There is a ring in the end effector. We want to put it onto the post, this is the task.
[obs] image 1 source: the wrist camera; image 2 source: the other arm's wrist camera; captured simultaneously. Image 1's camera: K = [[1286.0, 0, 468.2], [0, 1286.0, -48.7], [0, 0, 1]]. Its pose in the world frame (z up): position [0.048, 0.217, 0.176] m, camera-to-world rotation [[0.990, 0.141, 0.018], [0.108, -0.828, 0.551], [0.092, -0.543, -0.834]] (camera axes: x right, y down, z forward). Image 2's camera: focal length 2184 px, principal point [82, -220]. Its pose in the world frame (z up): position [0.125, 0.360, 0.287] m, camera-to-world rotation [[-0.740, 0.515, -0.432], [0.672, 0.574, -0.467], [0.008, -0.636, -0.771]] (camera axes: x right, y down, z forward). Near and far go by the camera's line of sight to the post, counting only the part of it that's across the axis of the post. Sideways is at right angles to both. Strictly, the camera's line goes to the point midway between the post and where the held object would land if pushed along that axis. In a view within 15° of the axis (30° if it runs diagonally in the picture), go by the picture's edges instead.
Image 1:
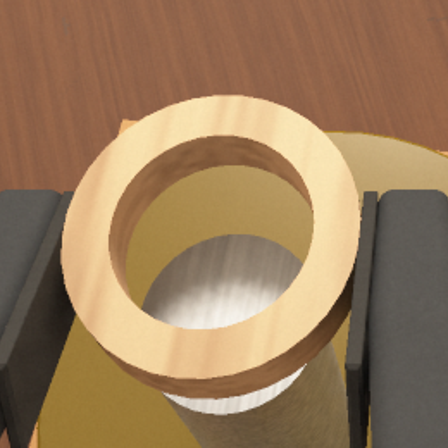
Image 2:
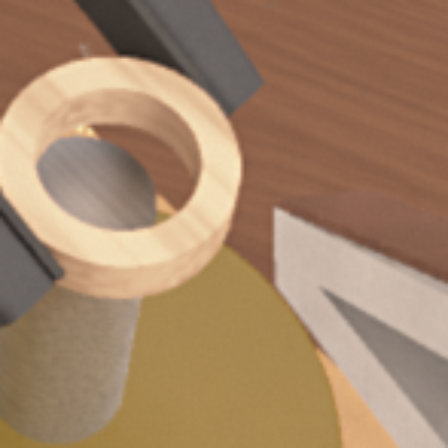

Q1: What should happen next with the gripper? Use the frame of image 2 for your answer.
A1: Move the ring 3.9 mm left and 2.7 mm farther from the camera. Then slide it straight on.
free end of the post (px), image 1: [229, 320]
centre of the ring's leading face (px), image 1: [223, 255]
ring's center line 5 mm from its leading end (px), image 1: [216, 238]
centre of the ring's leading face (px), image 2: [112, 192]
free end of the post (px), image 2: [80, 201]
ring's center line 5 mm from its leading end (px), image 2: [116, 170]
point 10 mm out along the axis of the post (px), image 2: [86, 158]
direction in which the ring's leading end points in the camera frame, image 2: [-0.08, 0.68, 0.73]
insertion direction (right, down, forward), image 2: [-0.08, 0.68, 0.73]
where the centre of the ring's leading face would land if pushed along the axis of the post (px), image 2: [107, 223]
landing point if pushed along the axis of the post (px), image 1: [234, 278]
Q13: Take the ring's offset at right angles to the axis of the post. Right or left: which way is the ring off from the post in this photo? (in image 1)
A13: It's off to the right.
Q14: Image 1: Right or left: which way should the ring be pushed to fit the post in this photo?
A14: It should be pushed to the left.
